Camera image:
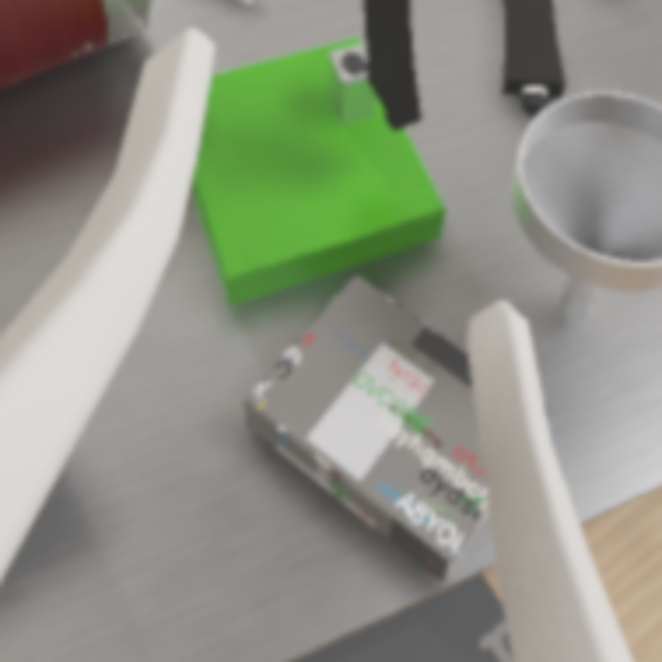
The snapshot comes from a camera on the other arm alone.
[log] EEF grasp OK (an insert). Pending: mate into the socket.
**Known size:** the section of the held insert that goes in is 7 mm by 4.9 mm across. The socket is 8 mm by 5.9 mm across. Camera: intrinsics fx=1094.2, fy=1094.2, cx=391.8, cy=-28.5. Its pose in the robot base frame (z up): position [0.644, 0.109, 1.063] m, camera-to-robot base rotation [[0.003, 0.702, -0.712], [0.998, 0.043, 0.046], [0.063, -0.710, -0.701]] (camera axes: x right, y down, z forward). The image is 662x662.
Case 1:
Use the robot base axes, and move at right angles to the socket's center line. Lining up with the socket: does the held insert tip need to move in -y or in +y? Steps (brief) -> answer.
Move right ≈ -11.8 mm, along [0.05, 1.00, 0.00]
Move away from the camera ≈ 17.9 mm, along [-1.00, 0.05, 0.00]
y: -11.8 × 1.0 + 17.9 × 0.05 = -10.9 mm
So: -y
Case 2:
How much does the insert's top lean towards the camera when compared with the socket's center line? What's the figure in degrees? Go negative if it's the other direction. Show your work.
If it were straight, the insert would be seen about 38° from end-on
It's seen about 39° from end-on
Its top leans 39 - 38 = 1° away from the camera, so its lower end points towards the camera
So: -1
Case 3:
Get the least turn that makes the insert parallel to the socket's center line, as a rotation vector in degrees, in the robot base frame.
[-7, 1, 0]
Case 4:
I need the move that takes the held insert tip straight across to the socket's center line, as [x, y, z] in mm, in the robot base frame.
[-18.5, -10.8, 0.0]
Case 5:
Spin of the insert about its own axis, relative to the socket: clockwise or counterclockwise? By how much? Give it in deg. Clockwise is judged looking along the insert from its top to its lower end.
Hard to tell from this view: probably between 11 degrees clockwise and 28 degrees counterclockwise. I'd look again from closer, or from another side.
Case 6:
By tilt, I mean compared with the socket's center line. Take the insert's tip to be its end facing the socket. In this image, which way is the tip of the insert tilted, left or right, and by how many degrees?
Right, 7 degrees
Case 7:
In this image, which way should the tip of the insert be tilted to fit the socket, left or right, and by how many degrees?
Left, 7 degrees
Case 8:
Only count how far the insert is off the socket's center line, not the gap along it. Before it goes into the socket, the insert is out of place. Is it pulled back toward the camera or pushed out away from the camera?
Pulled back
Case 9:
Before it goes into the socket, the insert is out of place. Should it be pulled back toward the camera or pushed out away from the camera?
Pushed out
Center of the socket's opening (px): (353, 62)
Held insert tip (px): (395, 120)
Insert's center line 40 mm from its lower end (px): (386, 5)
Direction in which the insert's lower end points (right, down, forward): [0.06, 0.73, 0.68]
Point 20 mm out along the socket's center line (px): (356, 9)
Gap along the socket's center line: 0.5 mm
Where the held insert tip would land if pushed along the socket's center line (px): (395, 121)
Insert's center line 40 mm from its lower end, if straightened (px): (407, 8)
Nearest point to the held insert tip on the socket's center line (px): (353, 61)
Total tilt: 7 degrees
